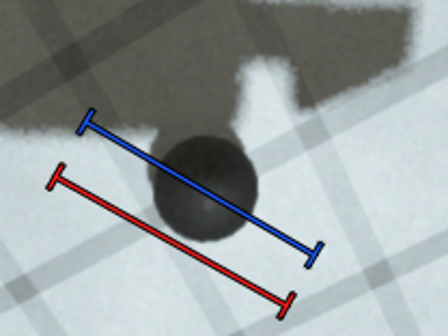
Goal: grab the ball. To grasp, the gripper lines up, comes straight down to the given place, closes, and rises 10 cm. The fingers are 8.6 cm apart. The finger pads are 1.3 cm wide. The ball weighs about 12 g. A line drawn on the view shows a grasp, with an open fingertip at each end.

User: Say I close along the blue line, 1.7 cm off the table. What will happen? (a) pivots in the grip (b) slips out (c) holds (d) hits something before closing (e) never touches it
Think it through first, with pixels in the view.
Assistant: Open fingertips: (85, 121) and (314, 255)
Way in: clear.
The fingers overlap it by 1.7 cm from their tips.
Width at the pads: 3.3 cm
Once gripped, the pads press on it head-on.
Weight: about 12 g
Center of mass: (205, 189), 0.1 cm horizontally from the middle of where it's gripped
The pads can hold that.
Answer: c
